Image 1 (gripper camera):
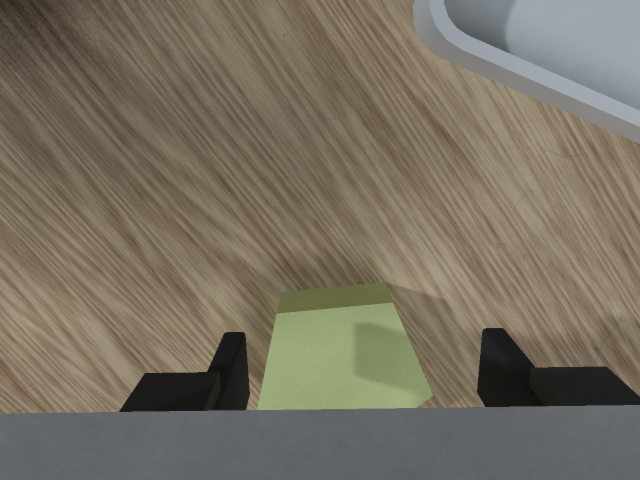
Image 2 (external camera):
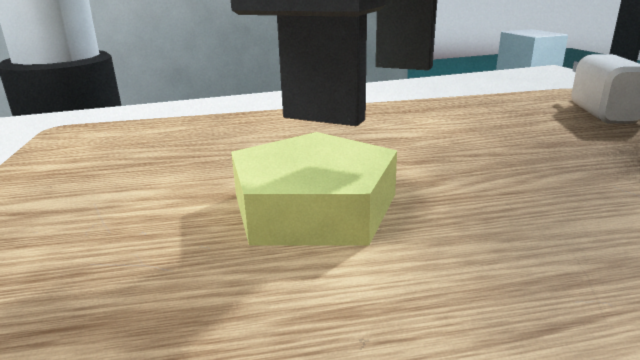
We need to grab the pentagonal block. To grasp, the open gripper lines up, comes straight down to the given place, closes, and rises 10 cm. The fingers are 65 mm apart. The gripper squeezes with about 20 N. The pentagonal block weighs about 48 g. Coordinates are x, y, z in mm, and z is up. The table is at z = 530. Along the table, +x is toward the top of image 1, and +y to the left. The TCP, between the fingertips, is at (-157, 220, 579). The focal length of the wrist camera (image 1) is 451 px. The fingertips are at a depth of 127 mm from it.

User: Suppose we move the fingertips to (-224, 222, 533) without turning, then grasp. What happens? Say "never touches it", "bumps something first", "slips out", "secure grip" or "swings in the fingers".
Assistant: slips out

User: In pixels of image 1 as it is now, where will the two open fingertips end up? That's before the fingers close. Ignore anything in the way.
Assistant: (268, 444) and (423, 442)

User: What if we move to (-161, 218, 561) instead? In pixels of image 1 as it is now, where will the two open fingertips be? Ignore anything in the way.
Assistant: (265, 344) and (467, 341)

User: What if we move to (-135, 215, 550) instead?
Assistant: (276, 258) and (473, 254)
